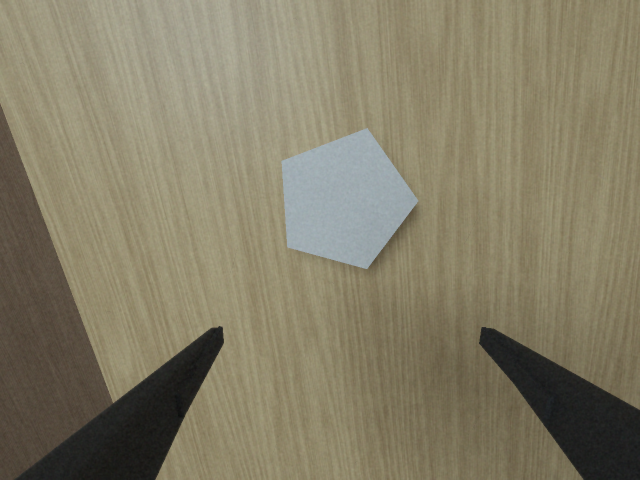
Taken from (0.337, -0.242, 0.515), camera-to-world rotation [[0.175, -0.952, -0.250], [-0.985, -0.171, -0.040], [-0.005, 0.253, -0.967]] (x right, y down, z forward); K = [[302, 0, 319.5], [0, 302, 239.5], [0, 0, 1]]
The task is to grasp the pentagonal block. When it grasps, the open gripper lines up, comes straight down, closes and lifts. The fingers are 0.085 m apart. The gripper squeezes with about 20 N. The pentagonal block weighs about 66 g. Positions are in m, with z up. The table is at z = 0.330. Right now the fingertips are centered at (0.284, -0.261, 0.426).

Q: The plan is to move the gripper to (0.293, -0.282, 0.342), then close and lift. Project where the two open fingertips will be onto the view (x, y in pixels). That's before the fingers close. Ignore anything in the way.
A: (304, 248) and (447, 248)

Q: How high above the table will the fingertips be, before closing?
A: 0.012 m

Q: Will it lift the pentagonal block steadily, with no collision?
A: No.
